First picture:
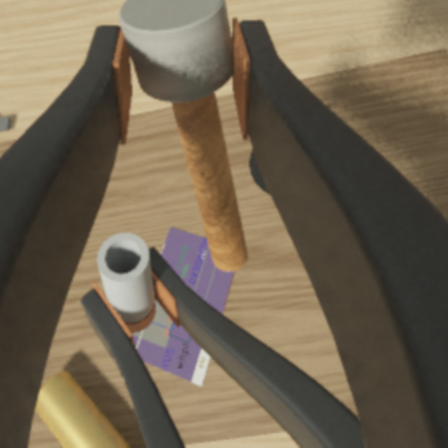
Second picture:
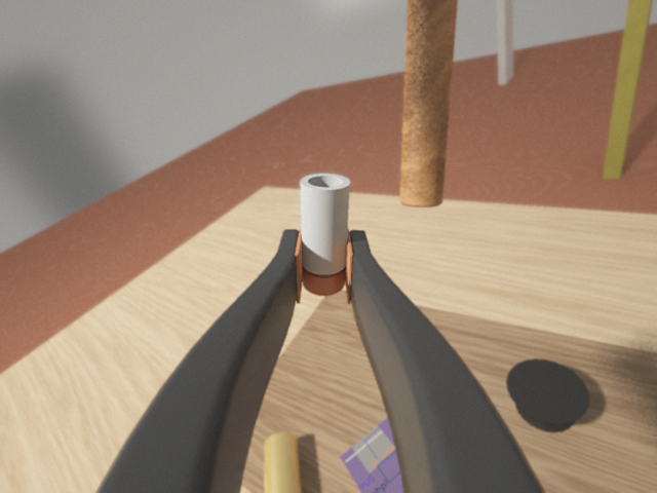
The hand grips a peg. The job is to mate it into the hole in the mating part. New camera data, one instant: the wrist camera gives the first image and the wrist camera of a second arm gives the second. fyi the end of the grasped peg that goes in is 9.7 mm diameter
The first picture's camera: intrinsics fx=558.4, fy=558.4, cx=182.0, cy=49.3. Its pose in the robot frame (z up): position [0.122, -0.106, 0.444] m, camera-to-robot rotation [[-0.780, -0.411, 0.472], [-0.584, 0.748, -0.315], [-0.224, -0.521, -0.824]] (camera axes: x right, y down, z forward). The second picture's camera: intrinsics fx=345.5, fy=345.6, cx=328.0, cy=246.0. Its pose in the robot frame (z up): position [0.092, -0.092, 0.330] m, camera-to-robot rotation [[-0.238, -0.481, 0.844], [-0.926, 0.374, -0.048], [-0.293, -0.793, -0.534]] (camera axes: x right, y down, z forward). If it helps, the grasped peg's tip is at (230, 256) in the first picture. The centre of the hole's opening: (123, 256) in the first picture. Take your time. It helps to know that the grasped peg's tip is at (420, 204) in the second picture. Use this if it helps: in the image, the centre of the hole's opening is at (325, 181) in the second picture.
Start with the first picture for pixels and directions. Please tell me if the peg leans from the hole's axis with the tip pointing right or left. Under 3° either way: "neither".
right
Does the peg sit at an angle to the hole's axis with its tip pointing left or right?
right
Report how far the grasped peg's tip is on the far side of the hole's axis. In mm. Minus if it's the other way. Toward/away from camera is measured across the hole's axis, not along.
-3.1
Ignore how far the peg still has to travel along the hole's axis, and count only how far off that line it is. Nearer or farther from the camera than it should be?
nearer
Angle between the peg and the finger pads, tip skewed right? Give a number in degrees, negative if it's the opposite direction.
9
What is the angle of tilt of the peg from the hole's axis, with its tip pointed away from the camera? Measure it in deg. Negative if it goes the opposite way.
-9
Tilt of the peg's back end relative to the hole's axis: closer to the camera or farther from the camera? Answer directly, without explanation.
farther
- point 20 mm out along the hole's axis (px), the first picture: (115, 217)
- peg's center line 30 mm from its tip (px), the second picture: (428, 61)
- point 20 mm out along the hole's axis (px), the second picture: (326, 105)
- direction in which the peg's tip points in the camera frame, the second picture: [0.02, 0.96, 0.29]
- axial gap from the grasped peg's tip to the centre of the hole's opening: 1.1 mm
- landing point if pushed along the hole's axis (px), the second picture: (420, 208)
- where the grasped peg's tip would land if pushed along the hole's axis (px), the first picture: (230, 258)
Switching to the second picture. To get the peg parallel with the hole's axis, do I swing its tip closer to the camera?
no
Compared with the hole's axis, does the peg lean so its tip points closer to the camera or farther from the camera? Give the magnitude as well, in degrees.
closer, 12°
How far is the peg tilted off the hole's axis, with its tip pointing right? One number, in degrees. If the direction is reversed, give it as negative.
4
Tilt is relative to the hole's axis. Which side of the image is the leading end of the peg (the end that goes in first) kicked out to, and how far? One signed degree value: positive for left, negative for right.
-4°
